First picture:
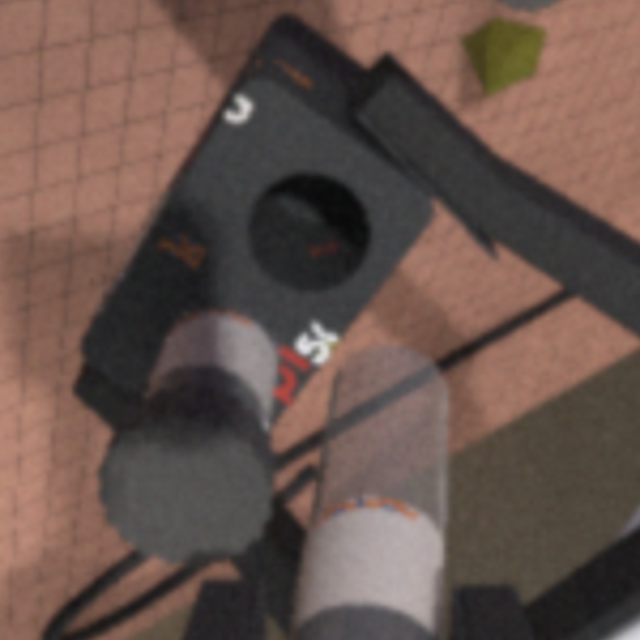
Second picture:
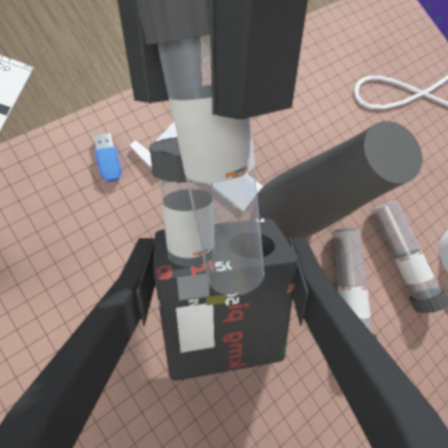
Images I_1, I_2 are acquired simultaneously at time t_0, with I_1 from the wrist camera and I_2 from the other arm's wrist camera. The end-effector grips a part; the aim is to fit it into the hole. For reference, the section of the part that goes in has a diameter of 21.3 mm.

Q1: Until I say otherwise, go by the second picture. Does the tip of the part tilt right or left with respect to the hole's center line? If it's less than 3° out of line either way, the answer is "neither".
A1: right

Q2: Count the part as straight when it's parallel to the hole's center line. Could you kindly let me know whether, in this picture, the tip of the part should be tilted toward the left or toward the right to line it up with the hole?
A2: The tip should be tilted toward the left.

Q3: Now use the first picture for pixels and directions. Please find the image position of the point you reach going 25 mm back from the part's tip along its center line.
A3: (381, 474)

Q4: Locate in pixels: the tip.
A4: (389, 392)

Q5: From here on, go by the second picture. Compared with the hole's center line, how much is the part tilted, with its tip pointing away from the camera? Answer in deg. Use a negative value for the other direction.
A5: +3

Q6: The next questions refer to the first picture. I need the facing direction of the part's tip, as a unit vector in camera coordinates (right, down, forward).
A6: [0.10, -0.61, 0.79]

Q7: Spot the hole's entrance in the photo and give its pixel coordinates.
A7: (309, 233)

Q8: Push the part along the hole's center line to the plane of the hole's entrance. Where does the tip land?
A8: (388, 377)

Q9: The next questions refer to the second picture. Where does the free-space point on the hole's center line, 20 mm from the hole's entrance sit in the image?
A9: (253, 207)

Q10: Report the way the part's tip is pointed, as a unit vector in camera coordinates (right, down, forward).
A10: [0.14, 0.86, 0.50]

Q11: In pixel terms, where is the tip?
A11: (236, 276)

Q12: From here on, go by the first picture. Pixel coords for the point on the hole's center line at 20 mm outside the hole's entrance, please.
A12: (303, 274)

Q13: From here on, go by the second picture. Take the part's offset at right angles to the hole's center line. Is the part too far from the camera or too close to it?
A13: Too close to the camera, by 30.9 mm.

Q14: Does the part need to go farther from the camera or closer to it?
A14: Farther from the camera, by 30.9 mm.

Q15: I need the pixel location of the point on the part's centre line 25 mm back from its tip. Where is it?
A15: (227, 221)

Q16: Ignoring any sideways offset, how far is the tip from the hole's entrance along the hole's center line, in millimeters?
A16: 6.2 mm

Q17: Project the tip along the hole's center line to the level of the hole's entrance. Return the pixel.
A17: (235, 288)

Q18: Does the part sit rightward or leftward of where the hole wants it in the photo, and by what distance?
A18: Leftward, 6.3 mm

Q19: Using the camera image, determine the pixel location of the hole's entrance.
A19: (251, 244)
